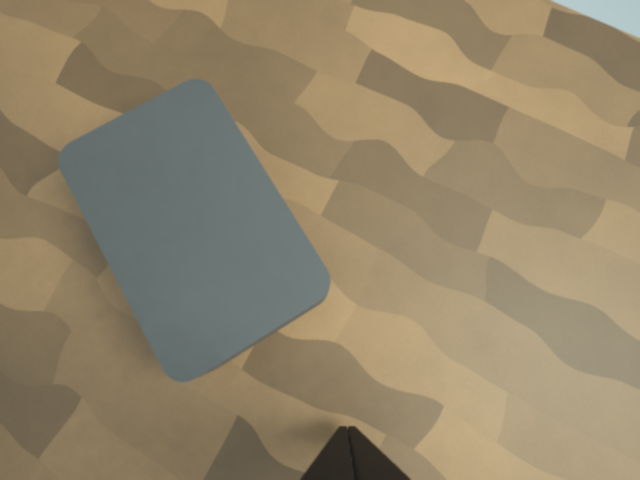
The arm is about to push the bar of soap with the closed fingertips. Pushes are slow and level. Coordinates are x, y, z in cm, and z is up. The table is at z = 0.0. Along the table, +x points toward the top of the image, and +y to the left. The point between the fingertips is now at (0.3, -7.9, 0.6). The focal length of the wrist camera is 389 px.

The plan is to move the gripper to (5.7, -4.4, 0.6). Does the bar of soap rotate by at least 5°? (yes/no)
no
